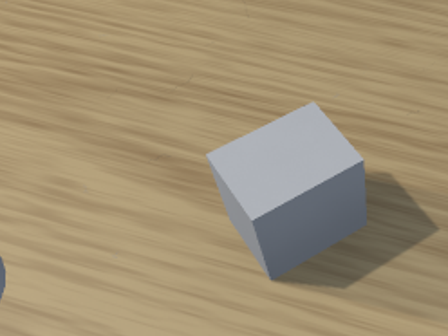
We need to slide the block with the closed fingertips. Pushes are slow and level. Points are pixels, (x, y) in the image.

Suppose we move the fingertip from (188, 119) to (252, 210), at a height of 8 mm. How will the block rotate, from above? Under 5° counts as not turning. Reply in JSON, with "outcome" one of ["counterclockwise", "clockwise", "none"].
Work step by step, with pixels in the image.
In the image, it goes mostly down.
The center of mass is at (292, 192). Projected to the push's height, it's at (295, 208).
The push's line passes left of the center of mass.
Pushing down, left of the center of mass, turns it counterclockwise.
Answer: {"outcome": "counterclockwise"}
